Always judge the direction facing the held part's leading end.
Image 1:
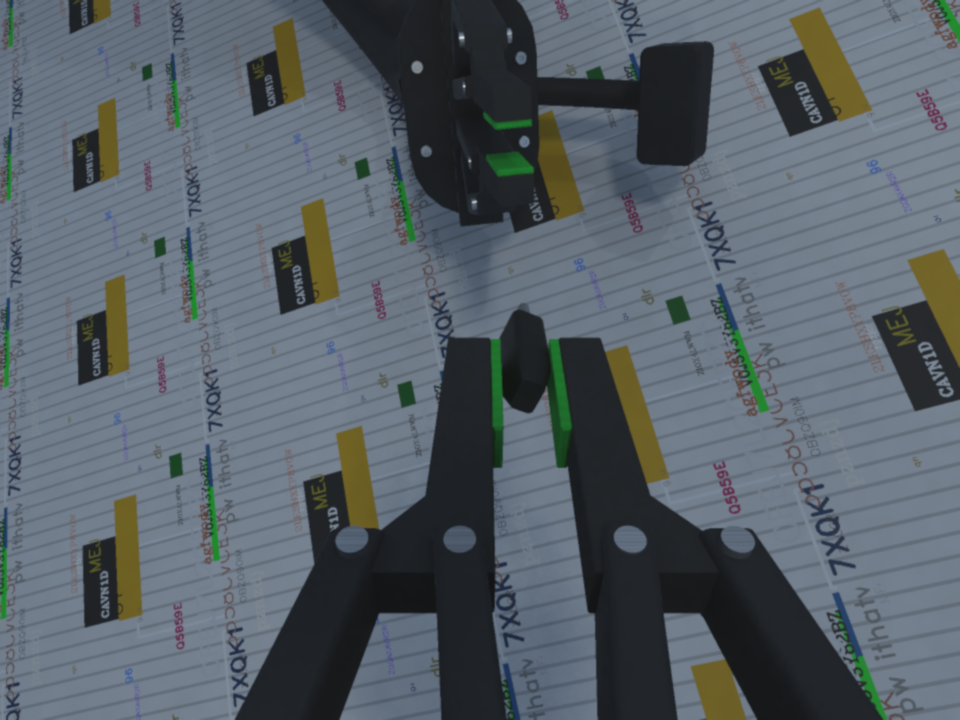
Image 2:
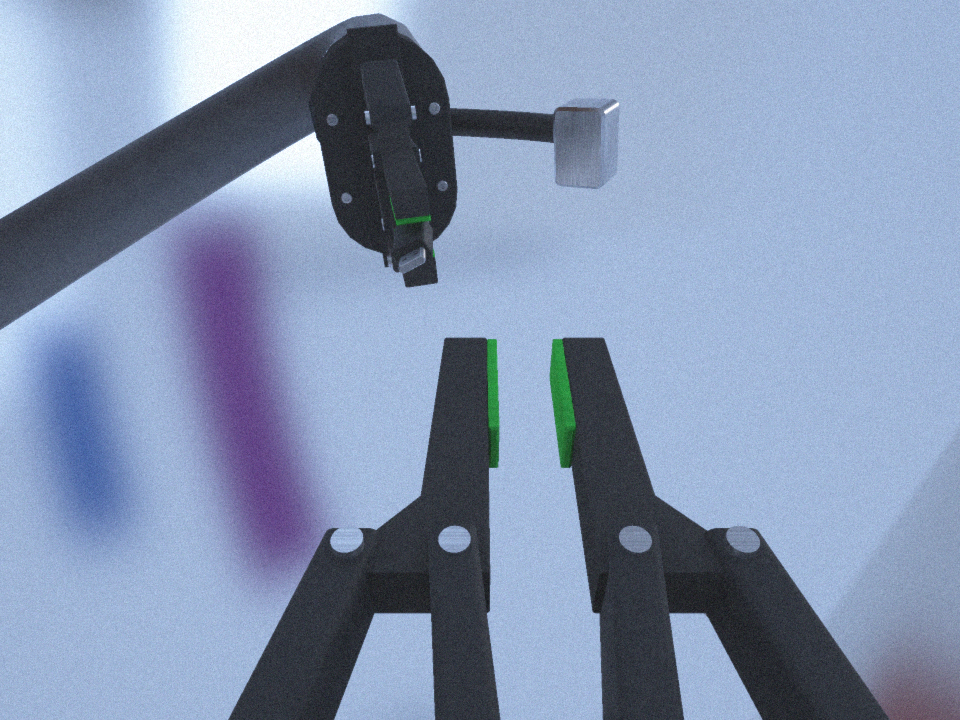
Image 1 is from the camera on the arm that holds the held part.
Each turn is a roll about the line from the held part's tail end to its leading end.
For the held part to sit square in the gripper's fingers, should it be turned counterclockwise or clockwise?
Clockwise
